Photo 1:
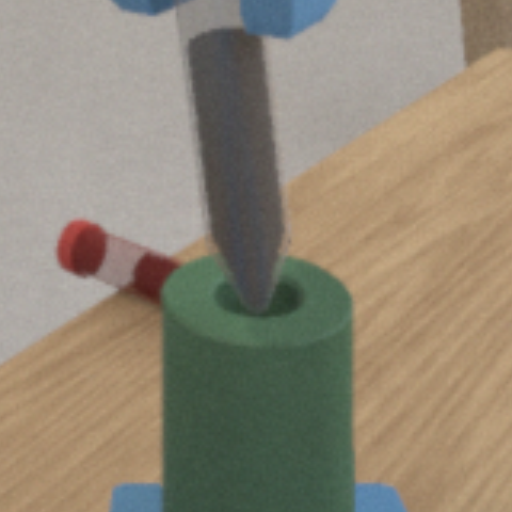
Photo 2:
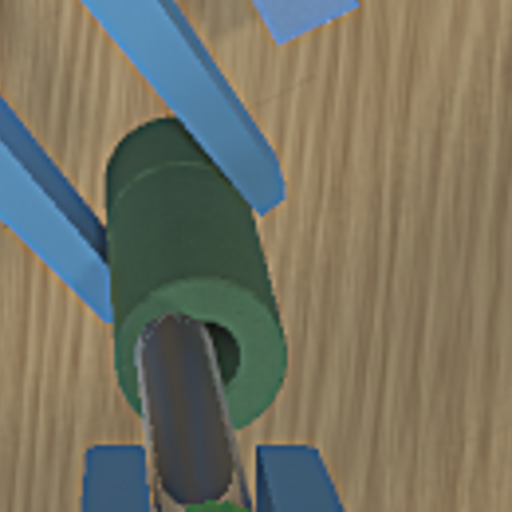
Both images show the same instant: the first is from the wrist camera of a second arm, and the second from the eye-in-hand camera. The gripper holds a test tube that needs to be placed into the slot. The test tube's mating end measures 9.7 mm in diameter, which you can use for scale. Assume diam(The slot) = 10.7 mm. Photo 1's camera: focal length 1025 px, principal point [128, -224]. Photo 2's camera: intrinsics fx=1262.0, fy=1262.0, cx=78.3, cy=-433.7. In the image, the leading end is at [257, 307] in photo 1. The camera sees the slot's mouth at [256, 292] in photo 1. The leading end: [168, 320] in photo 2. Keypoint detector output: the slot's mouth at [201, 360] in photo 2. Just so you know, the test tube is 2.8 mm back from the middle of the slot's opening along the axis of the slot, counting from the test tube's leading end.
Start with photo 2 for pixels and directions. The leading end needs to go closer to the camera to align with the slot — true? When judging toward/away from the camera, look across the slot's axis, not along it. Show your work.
Photo 2: leading end at [168, 320], slot at [201, 360]
Photo 1: leading end at [257, 307], slot at [256, 292]
Let g be the gap along the axis, d the offset away from photo 2's camera, and s the offset to the right in photo 2
s ≈ -3.6 mm
In photo 2 it looks -5.0 mm out along the axis: 0.62 g + 0.79 d + 0.01 s = -5.0
In photo 1 it looks -1.5 mm out along the axis: 0.9 g + 0.41 d + 0.17 s = -1.5
Solving: g = 2.9 mm, d = -8.6 mm
Answer: no

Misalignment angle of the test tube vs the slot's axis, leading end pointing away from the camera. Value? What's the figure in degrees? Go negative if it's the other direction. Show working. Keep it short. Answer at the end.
If it were straight, the test tube would be seen about 37° from end-on
It's seen about 25° from end-on
Its rear end leans 37 - 25 = 12° closer to the camera, so its leading end points farther from the camera
Answer: 12

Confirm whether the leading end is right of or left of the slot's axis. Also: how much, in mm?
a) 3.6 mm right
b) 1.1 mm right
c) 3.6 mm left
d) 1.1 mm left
c

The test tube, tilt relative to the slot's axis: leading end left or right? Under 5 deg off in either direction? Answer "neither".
neither
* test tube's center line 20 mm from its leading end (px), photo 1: [237, 143]
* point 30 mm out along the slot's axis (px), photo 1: [256, 45]
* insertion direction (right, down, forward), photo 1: [0.00, 1.00, -0.01]
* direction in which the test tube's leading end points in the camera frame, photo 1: [0.13, 0.98, 0.15]
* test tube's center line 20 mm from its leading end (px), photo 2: [184, 404]
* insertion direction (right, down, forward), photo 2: [-0.02, -0.10, 1.00]
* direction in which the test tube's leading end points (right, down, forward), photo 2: [-0.02, 0.11, 0.99]
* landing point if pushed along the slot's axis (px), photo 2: [166, 305]
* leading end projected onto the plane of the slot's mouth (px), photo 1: [257, 332]
